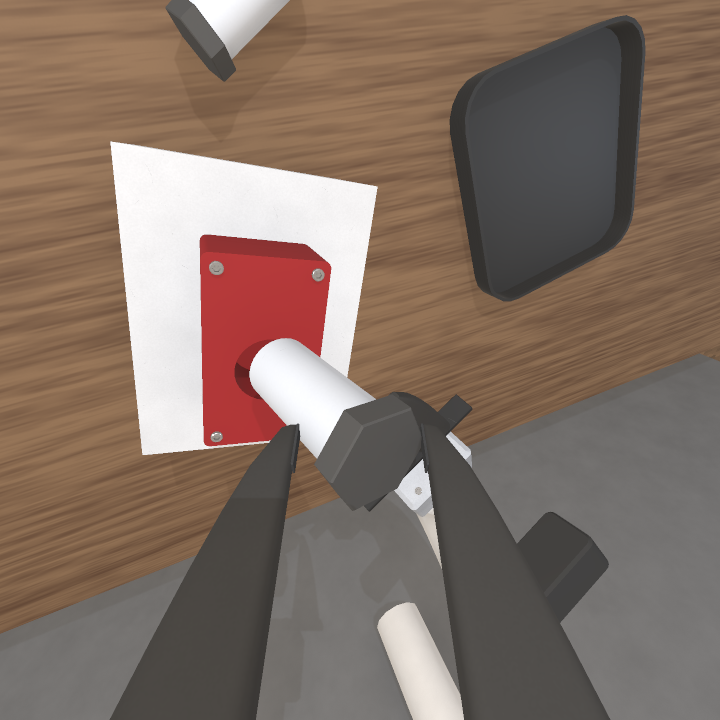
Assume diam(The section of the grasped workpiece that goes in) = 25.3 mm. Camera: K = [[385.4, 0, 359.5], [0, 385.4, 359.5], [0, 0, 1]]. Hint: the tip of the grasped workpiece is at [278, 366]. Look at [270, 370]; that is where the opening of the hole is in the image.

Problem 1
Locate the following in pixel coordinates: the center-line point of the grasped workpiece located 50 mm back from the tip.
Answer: [352, 433]
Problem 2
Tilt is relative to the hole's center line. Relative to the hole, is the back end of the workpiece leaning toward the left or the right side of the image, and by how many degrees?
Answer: Toward the right side, 16 degrees
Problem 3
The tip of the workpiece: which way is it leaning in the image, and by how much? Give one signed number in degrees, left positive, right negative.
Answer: 16°
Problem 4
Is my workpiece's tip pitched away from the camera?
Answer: No.
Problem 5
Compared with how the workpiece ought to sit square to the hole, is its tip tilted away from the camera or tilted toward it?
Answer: Toward it
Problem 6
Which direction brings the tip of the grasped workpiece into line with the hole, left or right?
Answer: left
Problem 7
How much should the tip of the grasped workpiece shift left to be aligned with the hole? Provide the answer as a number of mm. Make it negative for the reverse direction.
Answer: 3.8
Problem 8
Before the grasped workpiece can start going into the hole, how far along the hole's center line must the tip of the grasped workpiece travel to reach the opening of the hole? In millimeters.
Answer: 16.0 mm
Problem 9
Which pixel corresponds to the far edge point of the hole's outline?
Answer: [279, 397]
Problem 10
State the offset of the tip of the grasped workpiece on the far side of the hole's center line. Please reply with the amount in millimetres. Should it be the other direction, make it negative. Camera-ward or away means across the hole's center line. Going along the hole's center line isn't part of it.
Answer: -9.5
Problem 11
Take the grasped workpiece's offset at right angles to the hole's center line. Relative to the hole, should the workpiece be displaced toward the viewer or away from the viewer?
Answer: Away from the viewer
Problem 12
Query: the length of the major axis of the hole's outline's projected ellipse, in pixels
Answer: 70 px
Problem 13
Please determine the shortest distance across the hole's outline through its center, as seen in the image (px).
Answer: 59 px
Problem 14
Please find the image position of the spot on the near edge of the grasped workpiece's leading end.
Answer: [271, 343]
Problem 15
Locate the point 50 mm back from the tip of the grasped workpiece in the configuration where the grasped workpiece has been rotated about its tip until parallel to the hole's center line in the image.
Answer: [309, 446]
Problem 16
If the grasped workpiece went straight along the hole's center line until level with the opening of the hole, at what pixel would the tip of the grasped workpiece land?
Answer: [272, 349]
